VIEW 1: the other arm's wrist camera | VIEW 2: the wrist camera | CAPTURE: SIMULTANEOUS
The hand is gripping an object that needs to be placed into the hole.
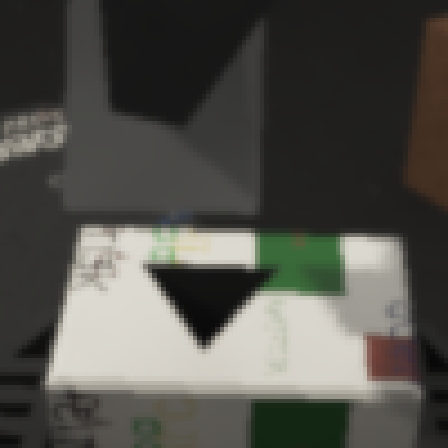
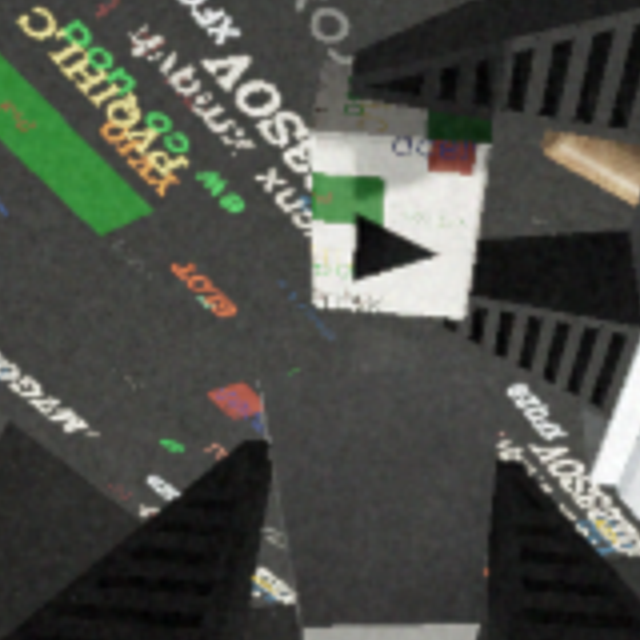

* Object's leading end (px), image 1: (178, 171)
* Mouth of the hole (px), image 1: (208, 291)
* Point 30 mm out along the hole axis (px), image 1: (210, 43)
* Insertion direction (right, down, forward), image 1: [-0.03, 0.81, 0.59]
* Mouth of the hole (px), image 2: (383, 250)
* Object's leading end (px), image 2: (377, 347)
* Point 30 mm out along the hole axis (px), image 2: (366, 418)
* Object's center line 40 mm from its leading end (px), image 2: (389, 623)
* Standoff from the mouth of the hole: 15.9 mm
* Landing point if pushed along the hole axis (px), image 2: (385, 264)
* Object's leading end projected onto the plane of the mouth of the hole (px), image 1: (180, 293)
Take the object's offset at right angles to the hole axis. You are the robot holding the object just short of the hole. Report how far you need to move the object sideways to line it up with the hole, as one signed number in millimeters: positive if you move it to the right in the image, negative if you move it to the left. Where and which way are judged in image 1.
+2.9 mm
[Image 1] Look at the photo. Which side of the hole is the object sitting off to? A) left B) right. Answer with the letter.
A
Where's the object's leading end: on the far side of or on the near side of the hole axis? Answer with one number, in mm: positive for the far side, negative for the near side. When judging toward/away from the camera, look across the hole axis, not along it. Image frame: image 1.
-0.3
